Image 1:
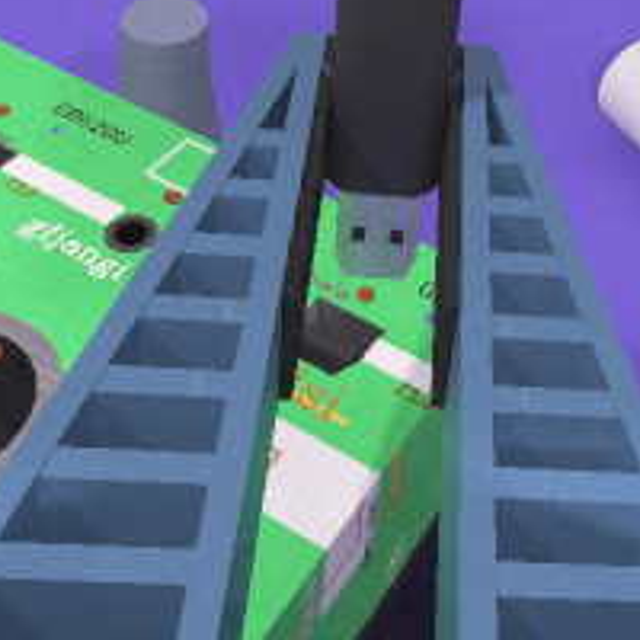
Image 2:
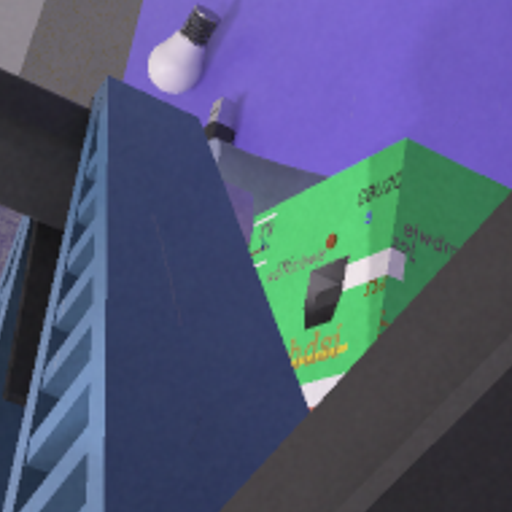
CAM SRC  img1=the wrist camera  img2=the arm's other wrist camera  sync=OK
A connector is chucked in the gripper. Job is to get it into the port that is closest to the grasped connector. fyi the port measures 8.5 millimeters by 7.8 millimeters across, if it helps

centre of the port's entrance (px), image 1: [329, 337]
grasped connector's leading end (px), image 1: [375, 251]
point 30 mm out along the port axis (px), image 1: [347, 111]
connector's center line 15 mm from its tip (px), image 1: [387, 132]
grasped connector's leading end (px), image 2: [236, 239]
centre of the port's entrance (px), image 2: [323, 293]
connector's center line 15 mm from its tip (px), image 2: [119, 188]
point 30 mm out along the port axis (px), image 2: [102, 197]
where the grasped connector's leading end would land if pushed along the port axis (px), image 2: [344, 286]
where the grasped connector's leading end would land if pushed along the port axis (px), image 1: [365, 356]

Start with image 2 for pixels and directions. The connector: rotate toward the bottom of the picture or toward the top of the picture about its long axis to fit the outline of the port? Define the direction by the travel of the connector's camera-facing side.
down

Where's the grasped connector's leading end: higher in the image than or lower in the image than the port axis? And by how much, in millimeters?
2 mm higher

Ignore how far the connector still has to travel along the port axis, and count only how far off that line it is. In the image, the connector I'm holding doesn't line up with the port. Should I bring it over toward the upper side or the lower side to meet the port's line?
lower

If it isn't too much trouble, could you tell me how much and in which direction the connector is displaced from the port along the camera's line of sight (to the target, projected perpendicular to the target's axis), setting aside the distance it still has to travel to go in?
4 mm toward the camera
